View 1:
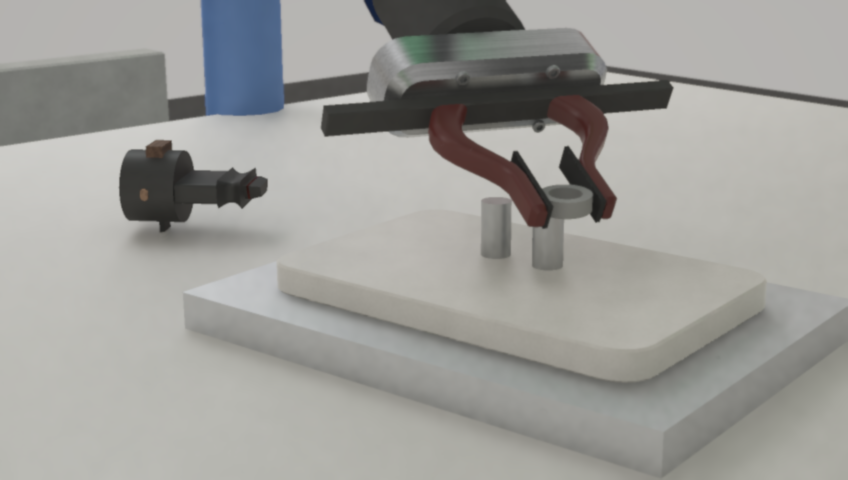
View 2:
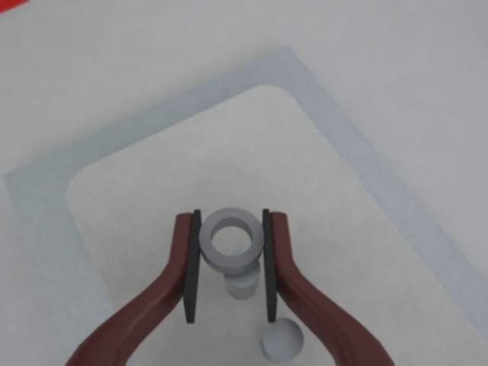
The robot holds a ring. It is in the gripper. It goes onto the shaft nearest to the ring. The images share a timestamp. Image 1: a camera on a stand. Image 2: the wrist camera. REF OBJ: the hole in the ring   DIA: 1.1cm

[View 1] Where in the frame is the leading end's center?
(564, 210)
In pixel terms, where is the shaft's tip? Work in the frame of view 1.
(548, 210)
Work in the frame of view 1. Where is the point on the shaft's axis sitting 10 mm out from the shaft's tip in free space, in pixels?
(549, 180)
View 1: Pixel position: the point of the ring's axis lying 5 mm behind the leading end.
(565, 195)
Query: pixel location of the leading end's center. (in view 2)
(231, 244)
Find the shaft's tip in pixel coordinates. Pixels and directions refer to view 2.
(241, 268)
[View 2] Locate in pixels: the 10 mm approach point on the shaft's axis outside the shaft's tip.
(241, 258)
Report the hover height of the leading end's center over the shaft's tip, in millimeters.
1.3 mm
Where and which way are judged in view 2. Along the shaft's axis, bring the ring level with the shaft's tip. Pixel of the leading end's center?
(231, 246)
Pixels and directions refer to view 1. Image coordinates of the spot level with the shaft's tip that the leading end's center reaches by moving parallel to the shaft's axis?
(564, 214)
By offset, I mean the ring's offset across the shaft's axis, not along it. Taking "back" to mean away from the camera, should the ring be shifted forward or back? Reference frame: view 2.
forward
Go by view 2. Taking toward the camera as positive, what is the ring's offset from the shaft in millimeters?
-6.3 mm
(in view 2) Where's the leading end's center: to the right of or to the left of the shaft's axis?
left
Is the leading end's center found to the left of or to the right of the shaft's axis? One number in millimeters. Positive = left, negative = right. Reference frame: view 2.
2.4
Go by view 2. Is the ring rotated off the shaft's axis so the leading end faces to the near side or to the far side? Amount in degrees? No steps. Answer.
near side, 6°
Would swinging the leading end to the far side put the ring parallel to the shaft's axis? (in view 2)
yes
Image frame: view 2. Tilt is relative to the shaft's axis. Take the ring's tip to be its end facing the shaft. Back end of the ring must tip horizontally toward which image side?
Left
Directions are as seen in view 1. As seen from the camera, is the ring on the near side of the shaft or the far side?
near
